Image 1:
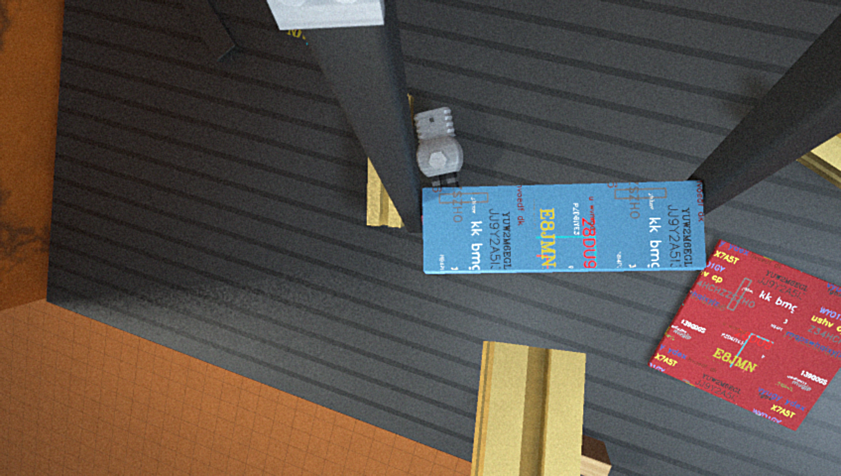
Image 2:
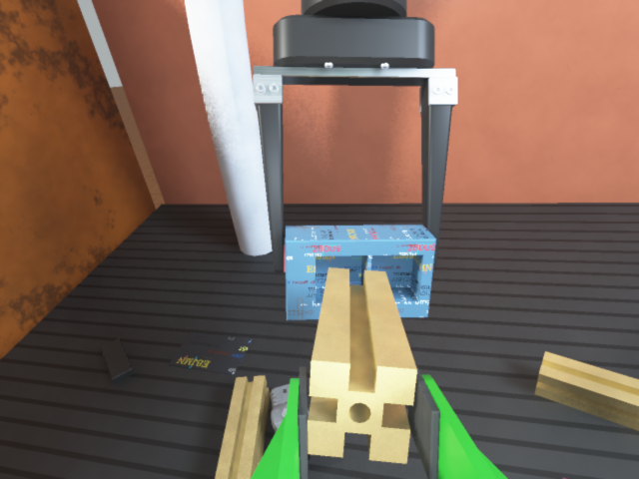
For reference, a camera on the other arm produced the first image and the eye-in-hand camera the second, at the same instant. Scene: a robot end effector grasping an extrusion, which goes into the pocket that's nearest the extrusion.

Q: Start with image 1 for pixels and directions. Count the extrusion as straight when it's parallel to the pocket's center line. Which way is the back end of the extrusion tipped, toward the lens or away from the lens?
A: Toward the lens
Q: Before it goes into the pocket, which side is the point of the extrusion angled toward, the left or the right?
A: It's angled toward the right.
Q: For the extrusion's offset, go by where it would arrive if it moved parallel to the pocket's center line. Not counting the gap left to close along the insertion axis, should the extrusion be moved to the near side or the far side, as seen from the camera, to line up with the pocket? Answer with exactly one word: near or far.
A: far
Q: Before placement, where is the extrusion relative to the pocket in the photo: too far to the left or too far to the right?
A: It's too far to the right.
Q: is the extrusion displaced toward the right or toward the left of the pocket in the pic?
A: toward the right
